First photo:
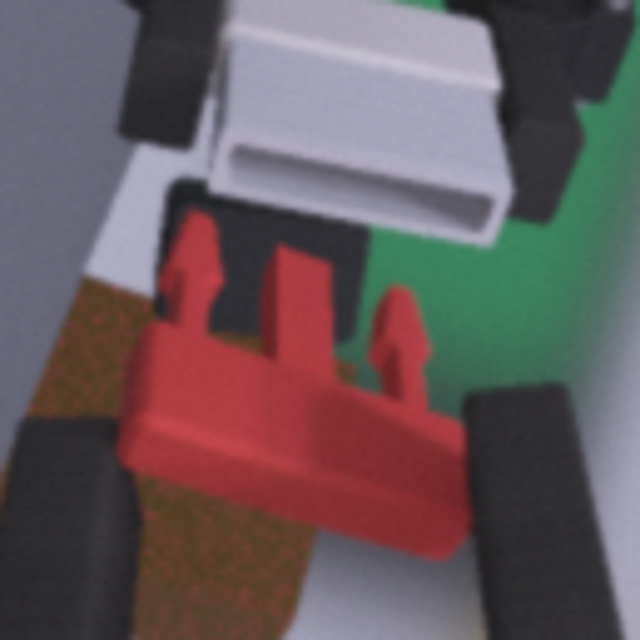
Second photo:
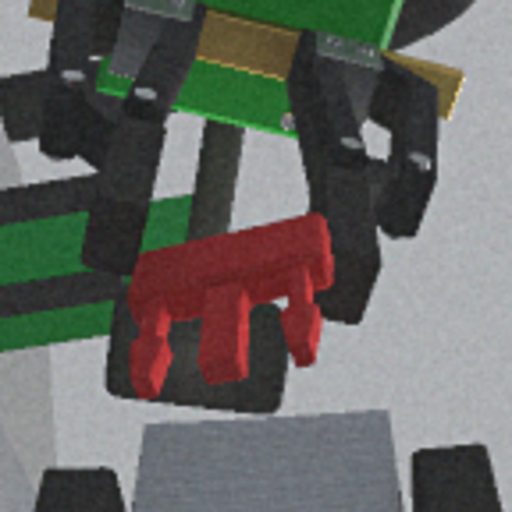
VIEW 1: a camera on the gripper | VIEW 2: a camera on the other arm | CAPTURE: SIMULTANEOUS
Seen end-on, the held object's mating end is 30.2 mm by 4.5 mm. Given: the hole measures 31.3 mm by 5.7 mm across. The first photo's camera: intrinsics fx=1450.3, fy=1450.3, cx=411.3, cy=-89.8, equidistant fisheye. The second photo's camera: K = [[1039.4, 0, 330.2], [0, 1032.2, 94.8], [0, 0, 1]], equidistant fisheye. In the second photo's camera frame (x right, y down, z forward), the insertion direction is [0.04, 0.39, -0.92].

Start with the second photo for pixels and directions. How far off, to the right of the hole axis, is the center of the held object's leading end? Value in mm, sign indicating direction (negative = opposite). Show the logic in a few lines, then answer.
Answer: Leading end at (221, 372), hole at (268, 440)
Gap along the axis ≈ 9.4 mm
Pushed straight in, it lands at (218, 413)
Its miss has a component of 50.8 px left
Scale that way ≈ 7.18 px/mm
Offset = 50.8 / 7.18 = 7.1 mm
=> -7.1
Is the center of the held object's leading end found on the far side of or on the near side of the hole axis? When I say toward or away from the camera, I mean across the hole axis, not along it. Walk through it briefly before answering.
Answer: Leading end at (221, 372), hole at (268, 440)
Gap along the axis ≈ 9.4 mm
Pushed straight in, it lands at (218, 413)
Its miss has a component of 24.3 px to the near side
Scale that way ≈ 5.26 px/mm
Offset = 24.3 / 5.26 = 4.6 mm
=> near side
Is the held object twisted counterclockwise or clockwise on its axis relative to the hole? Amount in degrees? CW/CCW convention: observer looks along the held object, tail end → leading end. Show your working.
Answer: Across its leading end, its midline runs from (134, 389) to (312, 352)
Matched to the hole, that would run from (130, 376) to (315, 366)
So it's rolled about 11° clockwise
=> 11 degrees clockwise
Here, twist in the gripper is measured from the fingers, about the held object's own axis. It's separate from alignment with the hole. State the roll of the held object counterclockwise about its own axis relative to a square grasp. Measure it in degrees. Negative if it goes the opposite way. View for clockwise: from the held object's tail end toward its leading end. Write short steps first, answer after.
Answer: Across its leading end, its midline runs from (134, 389) to (312, 352)
Square in the fingers, that would run from (130, 351) to (311, 390)
So it's rolled about 30° clockwise
=> -30
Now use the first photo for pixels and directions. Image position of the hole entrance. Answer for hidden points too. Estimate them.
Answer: (360, 190)
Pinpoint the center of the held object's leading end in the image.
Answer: (295, 267)
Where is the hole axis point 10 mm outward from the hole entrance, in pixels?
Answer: (364, 242)
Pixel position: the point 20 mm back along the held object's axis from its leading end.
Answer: (297, 387)
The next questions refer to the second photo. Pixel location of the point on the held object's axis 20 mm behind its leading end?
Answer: (228, 297)
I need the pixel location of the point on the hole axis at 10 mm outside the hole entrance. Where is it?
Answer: (269, 396)
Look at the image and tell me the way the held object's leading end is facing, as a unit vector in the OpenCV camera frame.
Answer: [0.04, 0.38, -0.92]
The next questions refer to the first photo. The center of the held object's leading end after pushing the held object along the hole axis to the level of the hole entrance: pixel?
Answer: (295, 217)
